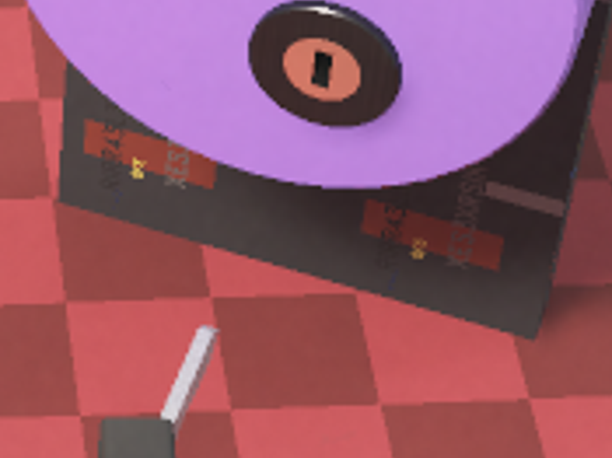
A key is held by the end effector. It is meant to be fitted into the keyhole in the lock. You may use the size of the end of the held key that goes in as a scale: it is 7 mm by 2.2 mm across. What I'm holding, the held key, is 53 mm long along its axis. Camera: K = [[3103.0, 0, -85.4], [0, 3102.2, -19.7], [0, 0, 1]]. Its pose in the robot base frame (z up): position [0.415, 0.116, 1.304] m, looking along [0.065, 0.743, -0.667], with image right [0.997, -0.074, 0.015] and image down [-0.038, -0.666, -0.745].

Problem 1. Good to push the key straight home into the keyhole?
Yes. It's lined up and straight, so push it straight in.

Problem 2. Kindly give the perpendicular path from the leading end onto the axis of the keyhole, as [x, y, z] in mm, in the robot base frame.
[-0.3, 0.1, 0.0]

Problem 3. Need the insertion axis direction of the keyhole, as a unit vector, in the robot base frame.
[0.44, 0.90, 0.00]

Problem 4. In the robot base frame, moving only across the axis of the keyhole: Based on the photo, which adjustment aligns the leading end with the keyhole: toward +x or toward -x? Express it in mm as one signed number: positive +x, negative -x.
-0.3
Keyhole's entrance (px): [322, 69]
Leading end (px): [210, 331]
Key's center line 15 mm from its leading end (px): [179, 403]
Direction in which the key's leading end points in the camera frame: [0.37, -0.62, 0.69]

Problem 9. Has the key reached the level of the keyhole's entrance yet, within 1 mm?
No
